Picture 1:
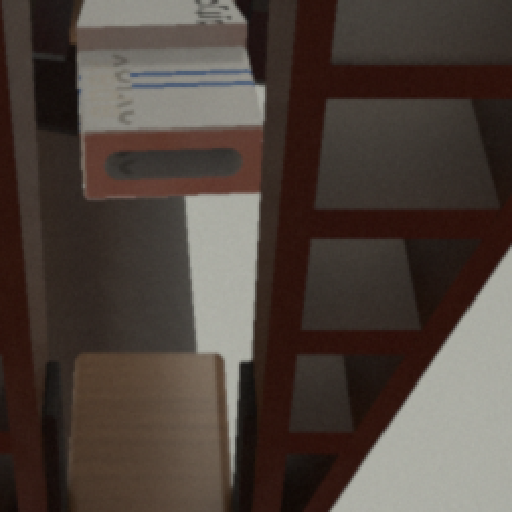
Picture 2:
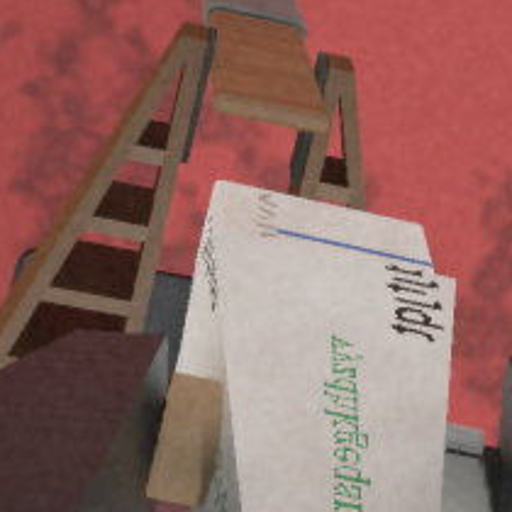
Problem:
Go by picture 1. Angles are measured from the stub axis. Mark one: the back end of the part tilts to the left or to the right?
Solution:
left
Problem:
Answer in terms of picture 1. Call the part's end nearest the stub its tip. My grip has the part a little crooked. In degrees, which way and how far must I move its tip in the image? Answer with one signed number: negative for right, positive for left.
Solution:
3°
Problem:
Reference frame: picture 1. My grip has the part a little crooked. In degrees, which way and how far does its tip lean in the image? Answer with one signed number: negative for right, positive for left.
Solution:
-3°
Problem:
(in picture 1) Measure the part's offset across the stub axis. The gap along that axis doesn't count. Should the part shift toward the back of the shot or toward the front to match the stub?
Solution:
Toward the back
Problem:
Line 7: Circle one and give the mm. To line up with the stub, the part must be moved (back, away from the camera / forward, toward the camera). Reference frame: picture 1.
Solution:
Back, away from the camera, 2.5 mm
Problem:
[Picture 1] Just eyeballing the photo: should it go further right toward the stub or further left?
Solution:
It should go further left.
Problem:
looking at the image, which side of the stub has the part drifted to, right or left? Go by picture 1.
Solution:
right
